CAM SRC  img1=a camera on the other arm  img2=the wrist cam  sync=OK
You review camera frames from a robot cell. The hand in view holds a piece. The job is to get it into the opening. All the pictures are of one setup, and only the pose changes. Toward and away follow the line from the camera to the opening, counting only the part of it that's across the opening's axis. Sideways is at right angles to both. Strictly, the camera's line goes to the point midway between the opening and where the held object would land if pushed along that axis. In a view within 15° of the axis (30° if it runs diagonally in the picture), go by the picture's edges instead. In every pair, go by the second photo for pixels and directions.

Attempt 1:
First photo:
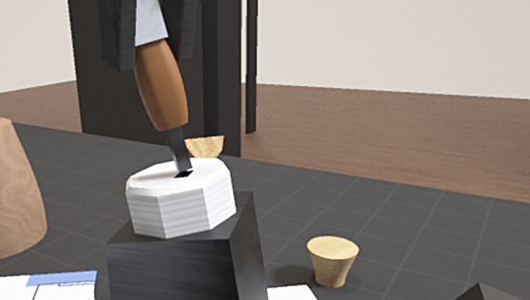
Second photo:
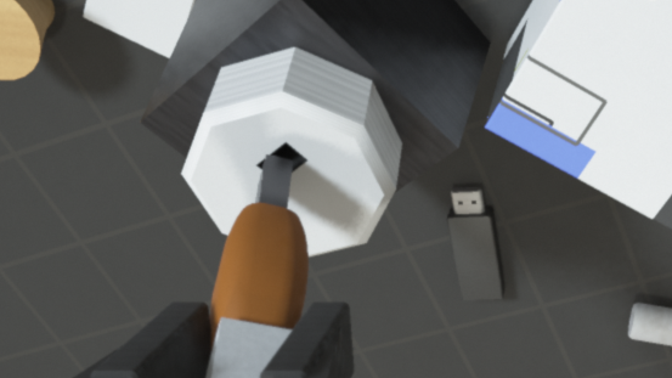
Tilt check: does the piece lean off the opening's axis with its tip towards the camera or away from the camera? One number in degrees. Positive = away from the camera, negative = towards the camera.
-2
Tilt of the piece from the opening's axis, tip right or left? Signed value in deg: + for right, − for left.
-5
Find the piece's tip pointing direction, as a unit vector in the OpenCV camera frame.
[-0.10, -0.75, 0.65]

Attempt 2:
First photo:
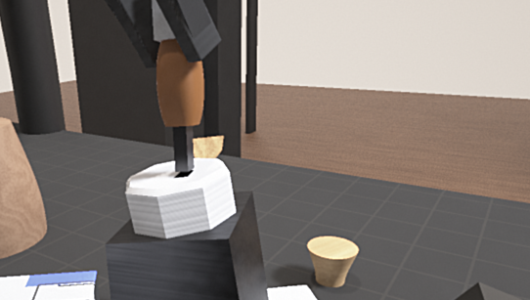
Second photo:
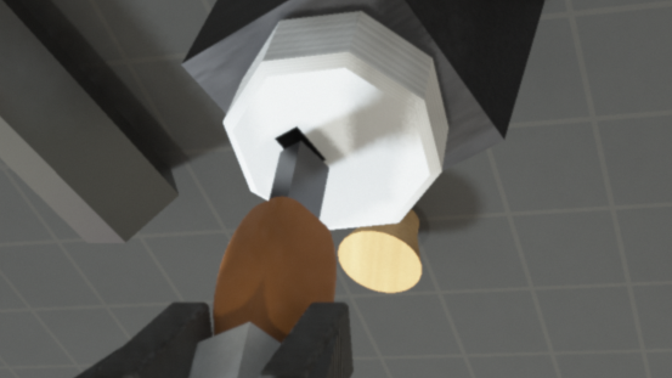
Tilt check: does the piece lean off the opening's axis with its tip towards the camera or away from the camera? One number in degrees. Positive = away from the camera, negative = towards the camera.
-10
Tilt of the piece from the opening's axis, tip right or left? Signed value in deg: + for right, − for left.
-4
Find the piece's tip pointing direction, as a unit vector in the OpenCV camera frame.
[0.00, -0.81, 0.59]
